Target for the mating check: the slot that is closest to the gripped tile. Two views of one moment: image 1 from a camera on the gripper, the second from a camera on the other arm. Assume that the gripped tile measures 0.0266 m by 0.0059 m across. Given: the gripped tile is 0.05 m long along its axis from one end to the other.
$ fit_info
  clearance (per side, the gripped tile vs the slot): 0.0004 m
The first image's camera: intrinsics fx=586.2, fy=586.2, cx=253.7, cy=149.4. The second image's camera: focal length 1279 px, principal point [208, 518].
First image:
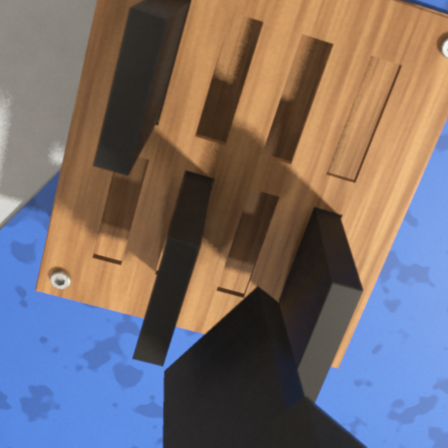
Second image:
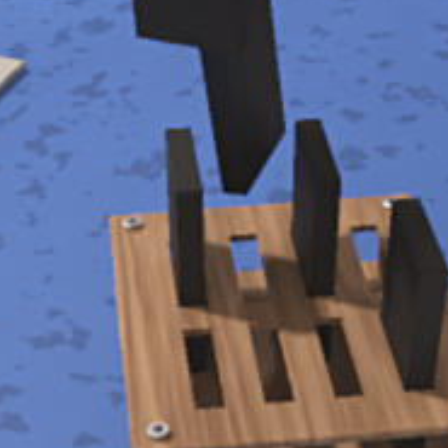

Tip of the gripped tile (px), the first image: [220, 336]
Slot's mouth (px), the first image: [247, 245]
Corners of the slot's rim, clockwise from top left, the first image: [250, 188], [279, 196], [243, 298], [216, 290]
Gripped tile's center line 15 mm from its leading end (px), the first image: [227, 392]
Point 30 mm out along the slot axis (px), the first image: [245, 325]
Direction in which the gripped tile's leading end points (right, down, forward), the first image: [-0.13, -0.36, 0.92]
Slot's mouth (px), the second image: [249, 267]
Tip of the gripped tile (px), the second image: [255, 162]
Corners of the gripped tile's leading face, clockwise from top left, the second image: [262, 130], [286, 132], [247, 196], [222, 194]
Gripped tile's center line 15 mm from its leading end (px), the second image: [246, 103]
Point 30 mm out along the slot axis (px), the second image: [250, 153]
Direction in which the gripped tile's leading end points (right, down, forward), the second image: [0.15, 0.67, 0.73]
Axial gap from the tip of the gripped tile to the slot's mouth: 22.2 mm
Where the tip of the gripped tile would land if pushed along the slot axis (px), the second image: [254, 244]
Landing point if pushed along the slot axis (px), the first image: [225, 276]
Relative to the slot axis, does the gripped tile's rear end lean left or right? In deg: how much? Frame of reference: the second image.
7.6° left
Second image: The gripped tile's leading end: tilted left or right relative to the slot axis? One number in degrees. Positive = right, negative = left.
7.6
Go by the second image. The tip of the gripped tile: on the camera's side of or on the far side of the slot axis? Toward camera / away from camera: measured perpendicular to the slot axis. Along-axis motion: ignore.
Far side
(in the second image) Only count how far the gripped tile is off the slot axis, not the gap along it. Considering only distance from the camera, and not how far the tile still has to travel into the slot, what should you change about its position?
Move it closer to the camera
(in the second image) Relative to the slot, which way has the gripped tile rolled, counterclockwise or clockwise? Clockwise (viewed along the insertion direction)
Clockwise
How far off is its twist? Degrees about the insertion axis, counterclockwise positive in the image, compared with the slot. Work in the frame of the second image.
-28.2
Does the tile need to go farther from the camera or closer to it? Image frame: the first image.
Closer to the camera, by 8.6 mm.
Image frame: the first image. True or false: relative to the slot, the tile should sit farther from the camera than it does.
False
